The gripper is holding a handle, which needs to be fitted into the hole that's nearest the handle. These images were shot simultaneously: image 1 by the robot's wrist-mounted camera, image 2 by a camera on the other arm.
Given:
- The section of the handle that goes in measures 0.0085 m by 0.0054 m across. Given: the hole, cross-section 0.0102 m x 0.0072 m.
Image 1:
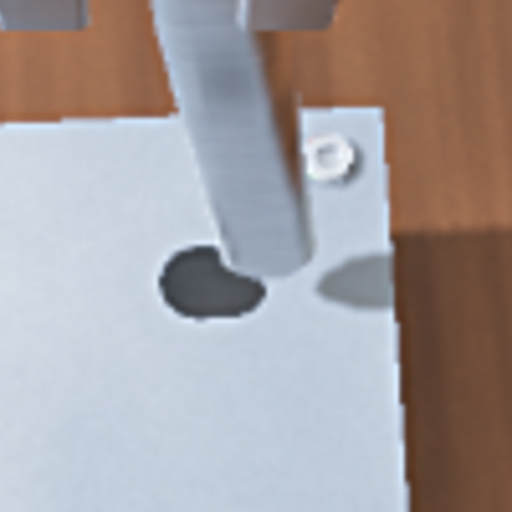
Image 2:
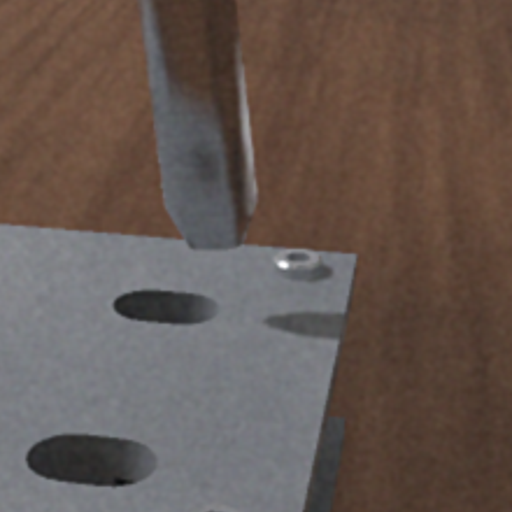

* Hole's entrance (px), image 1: [213, 281]
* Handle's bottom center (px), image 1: [271, 261]
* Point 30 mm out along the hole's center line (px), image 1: [224, 131]
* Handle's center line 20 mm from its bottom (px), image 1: [250, 162]
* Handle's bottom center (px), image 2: [216, 243]
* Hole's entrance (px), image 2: [166, 306]
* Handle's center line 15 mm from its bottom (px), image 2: [196, 82]
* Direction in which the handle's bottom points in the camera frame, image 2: [0.14, 0.91, 0.39]
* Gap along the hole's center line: 7.4 mm
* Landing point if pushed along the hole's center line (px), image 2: [214, 317]
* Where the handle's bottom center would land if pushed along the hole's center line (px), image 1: [266, 292]

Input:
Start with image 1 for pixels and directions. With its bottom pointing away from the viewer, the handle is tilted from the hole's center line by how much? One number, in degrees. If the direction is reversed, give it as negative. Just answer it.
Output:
1.0

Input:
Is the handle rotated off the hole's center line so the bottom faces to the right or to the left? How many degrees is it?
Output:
Right, 8.0 deg

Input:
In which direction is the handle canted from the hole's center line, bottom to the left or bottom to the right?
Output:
Right

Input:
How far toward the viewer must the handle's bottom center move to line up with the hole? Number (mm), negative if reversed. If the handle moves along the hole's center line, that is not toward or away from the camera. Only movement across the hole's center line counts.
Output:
-0.5

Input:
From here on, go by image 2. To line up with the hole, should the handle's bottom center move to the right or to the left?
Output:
Left

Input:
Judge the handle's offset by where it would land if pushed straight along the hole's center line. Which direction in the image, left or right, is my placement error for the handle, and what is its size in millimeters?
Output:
Right, 4.5 mm
